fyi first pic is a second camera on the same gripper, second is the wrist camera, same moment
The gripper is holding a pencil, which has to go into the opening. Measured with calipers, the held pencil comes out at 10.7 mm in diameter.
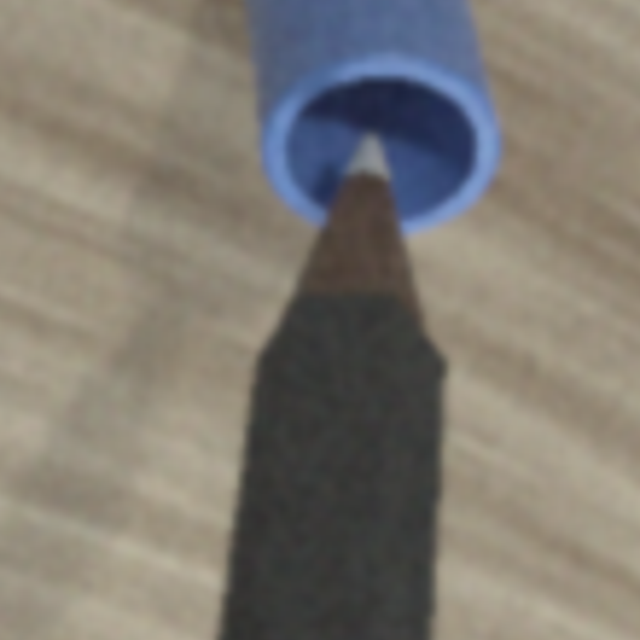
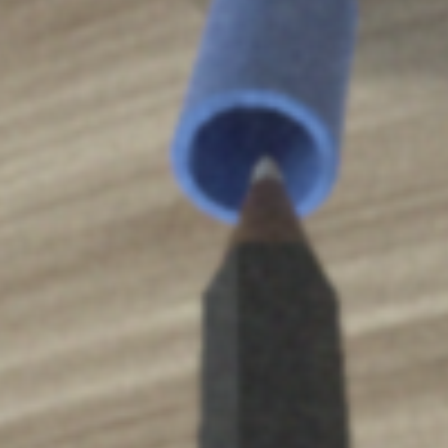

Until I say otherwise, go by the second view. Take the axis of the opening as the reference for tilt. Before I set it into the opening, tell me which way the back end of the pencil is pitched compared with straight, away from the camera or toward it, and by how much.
Toward the camera by 6°
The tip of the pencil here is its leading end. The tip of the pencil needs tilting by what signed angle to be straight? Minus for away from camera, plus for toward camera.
+6°
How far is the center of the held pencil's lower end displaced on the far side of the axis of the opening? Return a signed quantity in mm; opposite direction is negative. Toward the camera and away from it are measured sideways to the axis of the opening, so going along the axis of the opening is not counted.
-0.3
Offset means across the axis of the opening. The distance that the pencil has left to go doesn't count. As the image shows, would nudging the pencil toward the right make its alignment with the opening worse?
Yes
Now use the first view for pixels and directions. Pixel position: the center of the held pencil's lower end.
(370, 142)
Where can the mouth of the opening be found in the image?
(381, 151)
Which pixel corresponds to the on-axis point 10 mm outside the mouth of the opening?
(395, 239)
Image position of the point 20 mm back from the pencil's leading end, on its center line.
(354, 316)
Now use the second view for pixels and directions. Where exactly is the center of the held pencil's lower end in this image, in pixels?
(266, 162)
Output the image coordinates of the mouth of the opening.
(254, 161)
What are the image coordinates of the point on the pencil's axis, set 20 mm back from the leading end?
(269, 267)
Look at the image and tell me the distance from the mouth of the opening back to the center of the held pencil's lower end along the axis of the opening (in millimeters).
0.2
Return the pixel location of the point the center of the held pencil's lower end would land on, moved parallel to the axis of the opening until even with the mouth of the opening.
(267, 161)
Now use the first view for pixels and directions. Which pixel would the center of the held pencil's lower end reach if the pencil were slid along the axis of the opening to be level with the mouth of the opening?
(369, 140)
